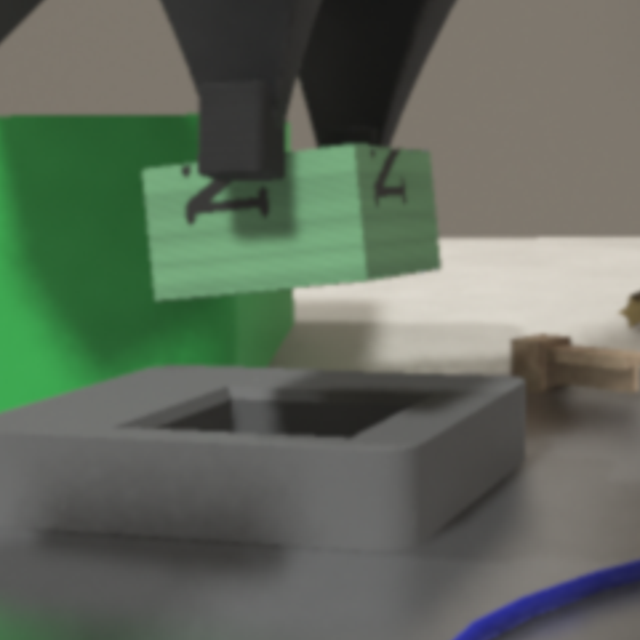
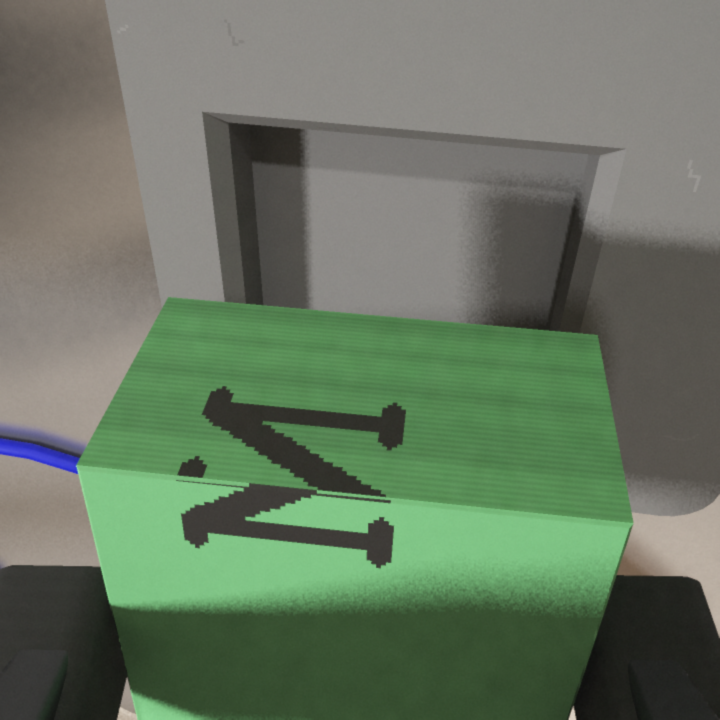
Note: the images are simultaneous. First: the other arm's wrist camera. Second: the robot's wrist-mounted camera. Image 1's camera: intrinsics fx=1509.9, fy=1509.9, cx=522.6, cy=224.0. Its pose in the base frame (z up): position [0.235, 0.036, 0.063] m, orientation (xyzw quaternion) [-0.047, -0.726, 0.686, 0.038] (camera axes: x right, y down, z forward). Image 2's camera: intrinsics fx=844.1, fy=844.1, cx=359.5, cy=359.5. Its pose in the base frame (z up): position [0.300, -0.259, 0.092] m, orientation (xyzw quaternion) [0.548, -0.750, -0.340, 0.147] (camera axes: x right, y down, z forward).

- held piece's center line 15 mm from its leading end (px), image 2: (353, 589)
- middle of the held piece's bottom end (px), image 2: (371, 468)
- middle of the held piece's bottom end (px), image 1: (305, 284)

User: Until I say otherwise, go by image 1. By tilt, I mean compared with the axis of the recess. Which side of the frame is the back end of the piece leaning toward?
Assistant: Left

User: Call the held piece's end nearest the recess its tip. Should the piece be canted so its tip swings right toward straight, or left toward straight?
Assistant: Left

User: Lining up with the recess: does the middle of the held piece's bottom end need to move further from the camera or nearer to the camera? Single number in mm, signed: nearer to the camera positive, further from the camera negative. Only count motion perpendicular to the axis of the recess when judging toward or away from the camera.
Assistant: -1.9

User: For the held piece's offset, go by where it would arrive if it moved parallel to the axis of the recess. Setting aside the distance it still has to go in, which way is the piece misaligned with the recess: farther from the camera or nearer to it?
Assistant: Nearer
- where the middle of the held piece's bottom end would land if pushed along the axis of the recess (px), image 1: (307, 410)
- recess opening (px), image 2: (398, 296)

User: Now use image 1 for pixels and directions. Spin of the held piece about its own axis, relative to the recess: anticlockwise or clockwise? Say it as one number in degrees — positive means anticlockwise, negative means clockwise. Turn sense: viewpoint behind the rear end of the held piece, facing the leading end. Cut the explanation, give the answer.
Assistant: 0.0
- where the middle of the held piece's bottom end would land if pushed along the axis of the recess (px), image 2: (397, 327)
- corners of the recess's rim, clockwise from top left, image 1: (129, 425), (232, 388), (421, 395), (343, 435)
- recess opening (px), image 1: (283, 409)

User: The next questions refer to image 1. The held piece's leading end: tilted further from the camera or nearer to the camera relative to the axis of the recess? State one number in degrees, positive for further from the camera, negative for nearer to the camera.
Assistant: -4.2

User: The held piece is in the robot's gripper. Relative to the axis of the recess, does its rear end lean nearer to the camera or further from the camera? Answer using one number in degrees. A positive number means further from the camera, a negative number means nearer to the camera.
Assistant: 4.2
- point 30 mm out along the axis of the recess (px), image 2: (359, 502)
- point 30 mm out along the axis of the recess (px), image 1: (279, 239)
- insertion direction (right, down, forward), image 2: [0.15, -0.67, 0.73]
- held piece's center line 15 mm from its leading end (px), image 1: (297, 199)

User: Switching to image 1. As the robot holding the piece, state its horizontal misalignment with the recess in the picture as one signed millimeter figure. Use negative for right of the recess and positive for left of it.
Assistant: -4.3 mm

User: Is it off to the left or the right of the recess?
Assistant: right
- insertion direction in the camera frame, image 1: [0.01, 1.00, 0.06]
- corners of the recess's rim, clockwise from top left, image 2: (223, 131), (601, 165), (538, 428), (250, 393)
